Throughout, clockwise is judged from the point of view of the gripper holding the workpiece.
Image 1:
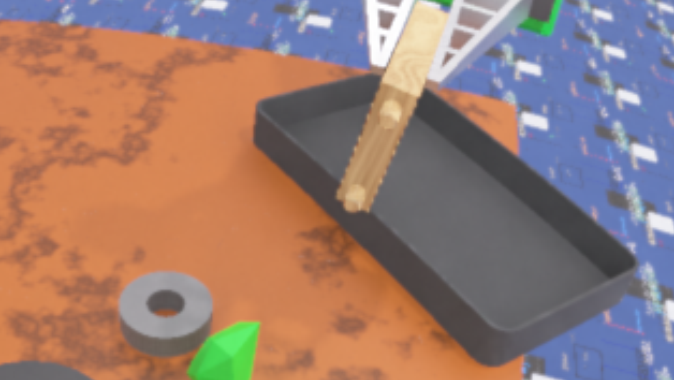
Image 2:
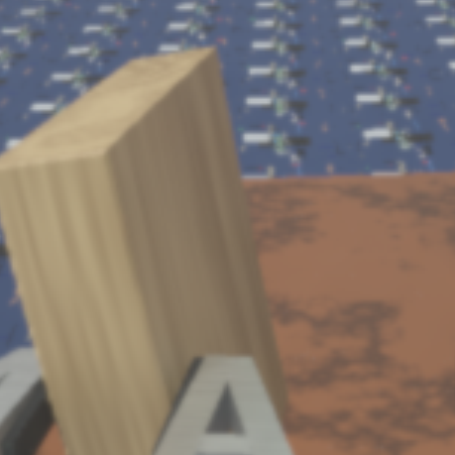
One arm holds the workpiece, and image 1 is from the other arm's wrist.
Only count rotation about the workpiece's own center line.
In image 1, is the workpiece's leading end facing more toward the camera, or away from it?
Toward
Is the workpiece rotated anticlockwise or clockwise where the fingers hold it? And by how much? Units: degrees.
Anticlockwise, 9.2°
